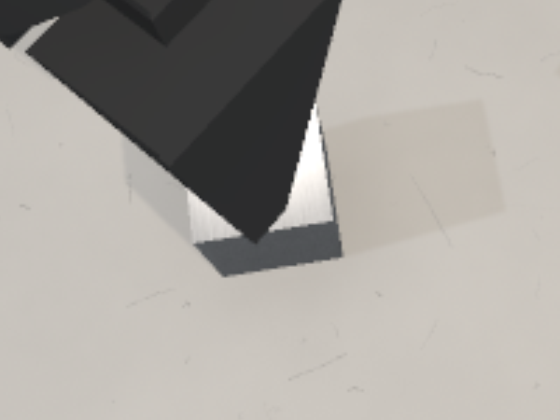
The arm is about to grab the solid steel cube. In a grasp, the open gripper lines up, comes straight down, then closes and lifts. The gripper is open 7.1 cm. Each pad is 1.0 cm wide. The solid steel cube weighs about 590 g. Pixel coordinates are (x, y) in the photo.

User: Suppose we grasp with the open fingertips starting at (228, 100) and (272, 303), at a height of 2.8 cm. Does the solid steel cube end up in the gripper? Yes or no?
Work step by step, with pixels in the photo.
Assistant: Way in: clear.
The fingers overlap it by 1.5 cm from their tips.
Width at the pads: 4.2 cm
Once gripped, the pads press on it head-on.
Weight: about 590 g
Center of mass: (265, 190), 0.5 cm horizontally from the middle of where it's gripped
The pads can hold that.
Answer: Yes
